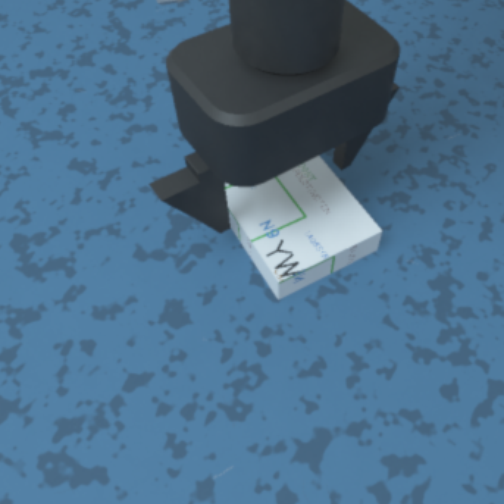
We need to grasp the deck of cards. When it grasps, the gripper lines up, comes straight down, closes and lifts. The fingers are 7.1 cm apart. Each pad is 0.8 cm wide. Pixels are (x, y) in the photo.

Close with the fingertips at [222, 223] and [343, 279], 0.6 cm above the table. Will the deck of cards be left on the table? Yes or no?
Yes
